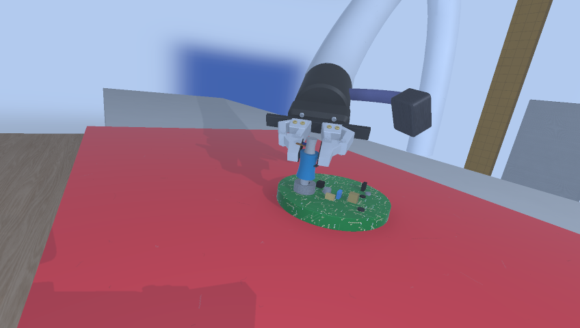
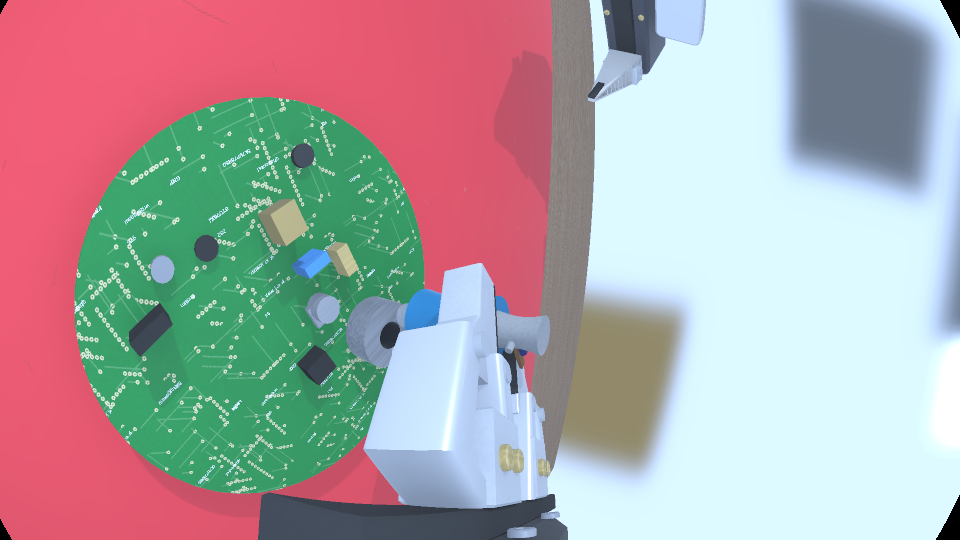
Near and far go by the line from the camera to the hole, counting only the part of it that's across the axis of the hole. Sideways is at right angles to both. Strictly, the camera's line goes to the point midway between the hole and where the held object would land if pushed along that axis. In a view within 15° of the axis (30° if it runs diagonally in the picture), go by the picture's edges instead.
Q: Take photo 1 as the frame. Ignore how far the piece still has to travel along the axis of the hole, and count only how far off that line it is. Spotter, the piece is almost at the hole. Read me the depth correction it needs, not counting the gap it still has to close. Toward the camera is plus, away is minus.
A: -7.9 mm
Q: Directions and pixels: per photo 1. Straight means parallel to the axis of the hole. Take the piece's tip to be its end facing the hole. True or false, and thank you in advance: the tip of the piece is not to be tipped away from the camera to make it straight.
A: True
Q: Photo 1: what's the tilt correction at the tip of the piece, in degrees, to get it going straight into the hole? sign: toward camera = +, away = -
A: +5.7°
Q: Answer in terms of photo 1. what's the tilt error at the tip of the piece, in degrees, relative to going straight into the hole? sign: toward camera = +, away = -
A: -5.7°
